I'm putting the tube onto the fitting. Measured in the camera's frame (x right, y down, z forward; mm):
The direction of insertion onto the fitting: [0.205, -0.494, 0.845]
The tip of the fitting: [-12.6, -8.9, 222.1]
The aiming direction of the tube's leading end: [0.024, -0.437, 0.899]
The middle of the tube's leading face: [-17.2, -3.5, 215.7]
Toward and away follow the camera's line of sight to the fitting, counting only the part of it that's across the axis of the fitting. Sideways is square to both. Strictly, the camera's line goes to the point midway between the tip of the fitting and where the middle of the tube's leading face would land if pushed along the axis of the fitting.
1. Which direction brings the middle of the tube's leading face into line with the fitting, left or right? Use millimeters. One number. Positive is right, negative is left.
2
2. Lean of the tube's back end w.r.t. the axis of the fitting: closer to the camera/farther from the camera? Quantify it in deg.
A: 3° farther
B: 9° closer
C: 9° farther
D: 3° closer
B
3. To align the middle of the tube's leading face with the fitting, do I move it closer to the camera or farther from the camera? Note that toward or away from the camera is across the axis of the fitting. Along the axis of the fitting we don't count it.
closer
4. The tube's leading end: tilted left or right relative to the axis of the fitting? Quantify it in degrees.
left, 7°
